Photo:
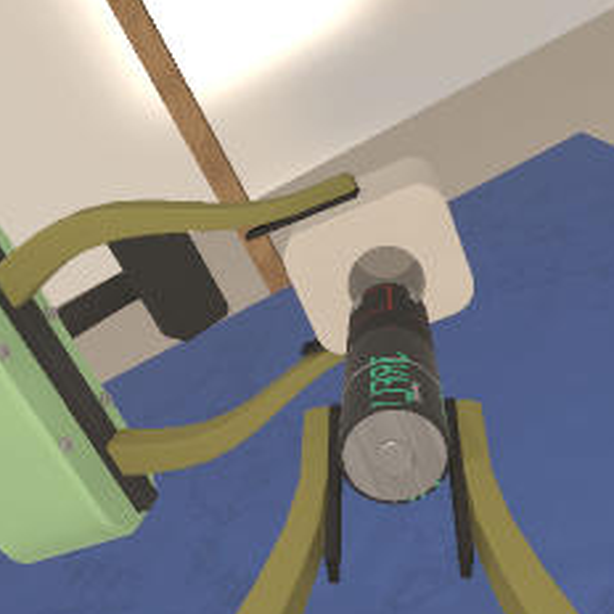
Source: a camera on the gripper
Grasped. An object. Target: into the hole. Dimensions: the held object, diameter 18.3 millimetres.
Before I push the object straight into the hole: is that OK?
Yes. It's lined up and straight, so slide it straight in.
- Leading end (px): [388, 321]
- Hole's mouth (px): [386, 285]
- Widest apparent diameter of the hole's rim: 78 px
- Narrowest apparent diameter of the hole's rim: 76 px
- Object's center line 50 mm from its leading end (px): [392, 415]
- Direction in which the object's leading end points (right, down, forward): [0.01, -0.50, 0.87]
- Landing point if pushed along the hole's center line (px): [386, 284]
